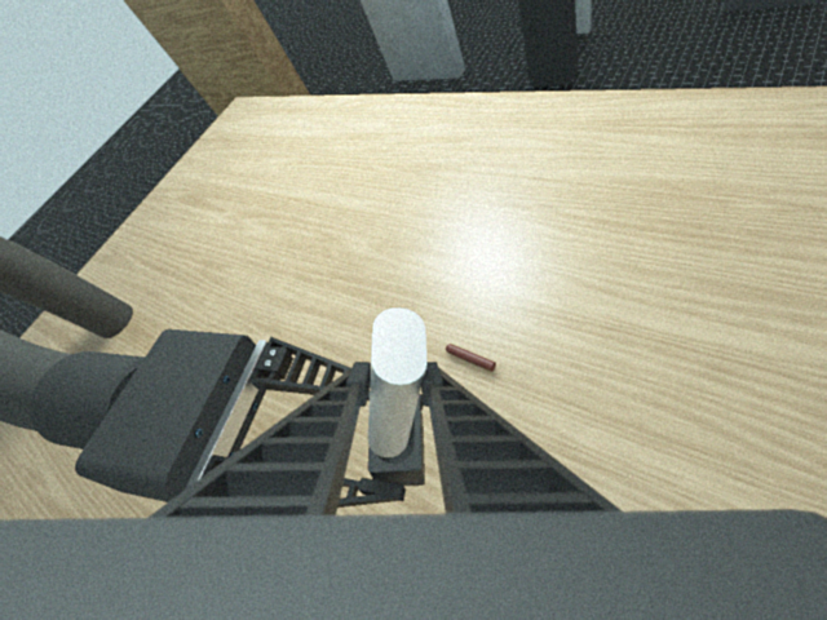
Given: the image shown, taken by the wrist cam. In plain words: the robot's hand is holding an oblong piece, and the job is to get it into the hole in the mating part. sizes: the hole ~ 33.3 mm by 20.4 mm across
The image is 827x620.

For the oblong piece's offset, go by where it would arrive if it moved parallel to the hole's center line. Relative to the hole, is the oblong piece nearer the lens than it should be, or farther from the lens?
Nearer
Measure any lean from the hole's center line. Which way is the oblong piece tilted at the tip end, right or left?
Left
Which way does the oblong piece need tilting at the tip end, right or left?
Right
